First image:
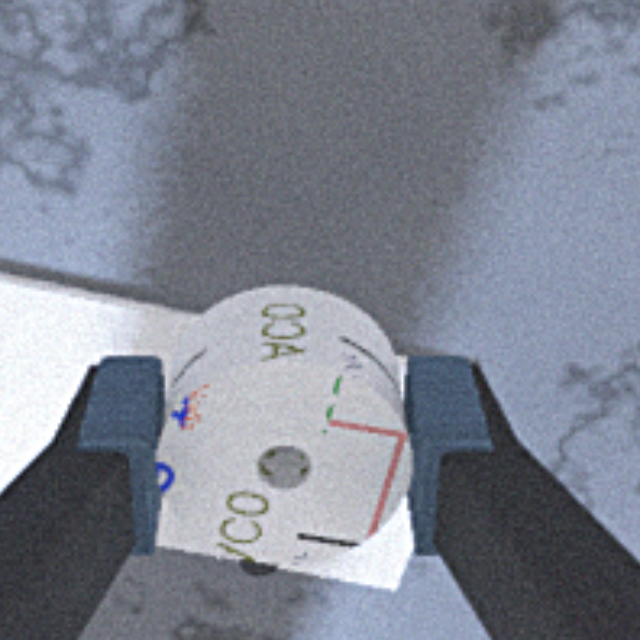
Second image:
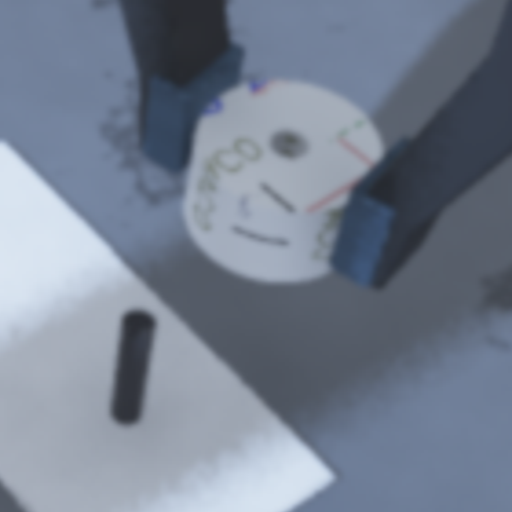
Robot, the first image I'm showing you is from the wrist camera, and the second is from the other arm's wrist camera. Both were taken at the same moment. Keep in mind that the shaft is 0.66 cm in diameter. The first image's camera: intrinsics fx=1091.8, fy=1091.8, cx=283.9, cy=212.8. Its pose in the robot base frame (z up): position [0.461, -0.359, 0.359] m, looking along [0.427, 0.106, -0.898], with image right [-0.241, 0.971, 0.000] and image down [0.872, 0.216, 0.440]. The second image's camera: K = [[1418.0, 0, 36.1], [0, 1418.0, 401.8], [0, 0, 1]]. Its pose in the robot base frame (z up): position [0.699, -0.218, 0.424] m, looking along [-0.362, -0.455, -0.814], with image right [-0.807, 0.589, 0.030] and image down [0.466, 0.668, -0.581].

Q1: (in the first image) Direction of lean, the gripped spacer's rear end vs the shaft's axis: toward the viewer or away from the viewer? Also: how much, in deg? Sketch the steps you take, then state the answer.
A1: If it were straight, the gripped spacer would be seen about 35° from end-on
It's seen about 35° from end-on
Its rear end leans 35 - 35 = 0°
Answer: 0 deg
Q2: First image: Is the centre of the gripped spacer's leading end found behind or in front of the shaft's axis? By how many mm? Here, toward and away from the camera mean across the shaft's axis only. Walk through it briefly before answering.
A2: The first image: leading end at x=284, y=384, shaft at x=258, y=565
The second image: leading end at x=272, y=216, shaft at x=139, y=319
Let g be the gap along the axis, d the offset away from the first image's camera, and s the offset to the right in the first image
s ≈ 3.4 mm
In the first image it looks -25.0 mm out along the axis: 0.69 g + 0.72 d - 0.01 s = -25.0
In the second image it looks 22.7 mm out along the axis: 0.63 g - 0.65 d - 0.41 s = 22.7
Solving: g = 1.2 mm, d = -35.9 mm
Answer: 35.9 mm in front
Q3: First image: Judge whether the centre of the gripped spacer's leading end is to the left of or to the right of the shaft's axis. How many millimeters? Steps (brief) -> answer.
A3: Leading end at x=284, y=384, shaft at x=258, y=565
Gap along the axis ≈ 1.1 mm
Pushed straight on, it lands at x=284, y=379
Its miss has a component of 22.3 px to the right
Scale that way ≈ 6.56 px/mm
Offset = 22.3 / 6.56 = 3.4 mm
Answer: 3.4 mm right
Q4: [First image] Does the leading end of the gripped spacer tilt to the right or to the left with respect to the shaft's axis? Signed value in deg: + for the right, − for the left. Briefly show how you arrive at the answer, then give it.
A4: Leading end at x=284, y=384
10 mm back along its center line: x=284, y=426
If it were straight, that would be at x=284, y=426
The difference has a component of 0.0 px to the left
At about 7.34 px/mm, that's 0.0 / 7.34 = 0.0 mm
Its rear end leans asin(0.0 / 10) = 0° that way
Answer: 0
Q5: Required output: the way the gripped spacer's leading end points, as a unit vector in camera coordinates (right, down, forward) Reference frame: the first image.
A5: [0.00, -0.44, 0.90]
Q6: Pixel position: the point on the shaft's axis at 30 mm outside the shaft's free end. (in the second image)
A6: x=155, y=202
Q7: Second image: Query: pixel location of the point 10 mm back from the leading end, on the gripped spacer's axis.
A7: x=281, y=178
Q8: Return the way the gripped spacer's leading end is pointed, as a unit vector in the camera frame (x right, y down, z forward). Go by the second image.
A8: [-0.03, 0.58, 0.81]
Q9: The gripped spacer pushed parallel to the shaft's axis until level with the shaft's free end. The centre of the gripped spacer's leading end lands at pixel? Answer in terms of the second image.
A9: x=271, y=220
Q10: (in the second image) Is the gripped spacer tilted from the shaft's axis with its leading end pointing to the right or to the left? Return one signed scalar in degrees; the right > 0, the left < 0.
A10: 0
